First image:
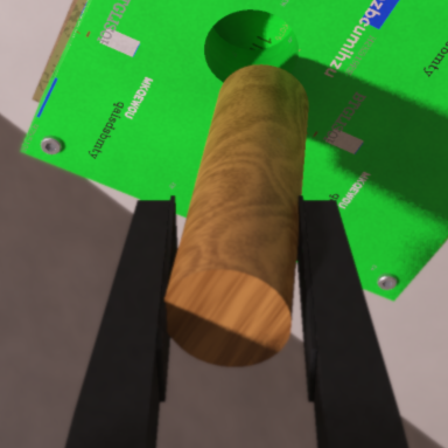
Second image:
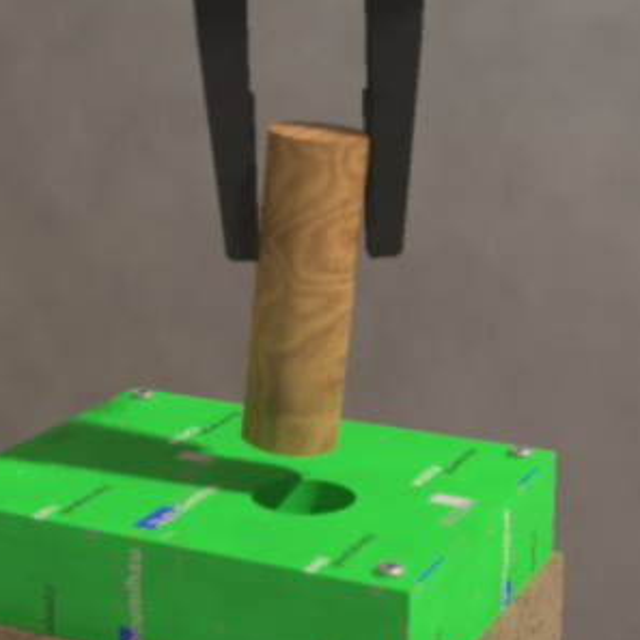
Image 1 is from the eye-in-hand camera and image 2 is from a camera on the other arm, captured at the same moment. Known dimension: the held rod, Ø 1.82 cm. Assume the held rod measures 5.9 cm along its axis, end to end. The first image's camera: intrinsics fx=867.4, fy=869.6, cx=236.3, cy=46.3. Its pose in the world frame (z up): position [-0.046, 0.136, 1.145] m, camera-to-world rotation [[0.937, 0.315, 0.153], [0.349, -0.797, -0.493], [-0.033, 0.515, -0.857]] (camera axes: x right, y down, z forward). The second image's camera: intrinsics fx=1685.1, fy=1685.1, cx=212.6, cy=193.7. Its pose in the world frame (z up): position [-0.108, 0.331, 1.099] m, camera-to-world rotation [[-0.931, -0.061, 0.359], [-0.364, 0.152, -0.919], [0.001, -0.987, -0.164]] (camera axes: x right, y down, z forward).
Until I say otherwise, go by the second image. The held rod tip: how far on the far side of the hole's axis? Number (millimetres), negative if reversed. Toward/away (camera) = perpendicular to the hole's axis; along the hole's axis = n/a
6.9

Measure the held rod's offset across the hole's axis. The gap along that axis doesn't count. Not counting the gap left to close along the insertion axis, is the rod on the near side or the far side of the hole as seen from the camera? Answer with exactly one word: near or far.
far

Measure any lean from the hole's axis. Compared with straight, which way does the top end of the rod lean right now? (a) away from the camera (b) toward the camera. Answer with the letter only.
b

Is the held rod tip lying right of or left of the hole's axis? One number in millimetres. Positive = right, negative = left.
-2.8

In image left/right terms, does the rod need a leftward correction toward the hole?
No
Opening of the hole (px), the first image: [251, 51]
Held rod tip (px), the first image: [263, 104]
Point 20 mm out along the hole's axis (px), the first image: [249, 107]
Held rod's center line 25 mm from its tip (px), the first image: [250, 178]
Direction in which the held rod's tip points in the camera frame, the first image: [0.11, -0.45, 0.88]
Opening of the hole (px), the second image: [303, 496]
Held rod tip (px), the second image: [289, 437]
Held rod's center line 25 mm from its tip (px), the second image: [301, 310]
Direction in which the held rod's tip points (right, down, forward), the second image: [-0.08, 0.97, 0.23]
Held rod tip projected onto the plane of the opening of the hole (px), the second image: [288, 483]
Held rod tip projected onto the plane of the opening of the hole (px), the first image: [263, 80]

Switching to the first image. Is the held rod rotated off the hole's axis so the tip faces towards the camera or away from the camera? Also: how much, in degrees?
4 deg away

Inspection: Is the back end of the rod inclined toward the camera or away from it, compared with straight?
The back end is inclined 4° toward the camera.

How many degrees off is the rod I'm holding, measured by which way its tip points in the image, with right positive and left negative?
5°

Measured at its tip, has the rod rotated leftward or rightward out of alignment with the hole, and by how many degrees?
Rightward, 5°
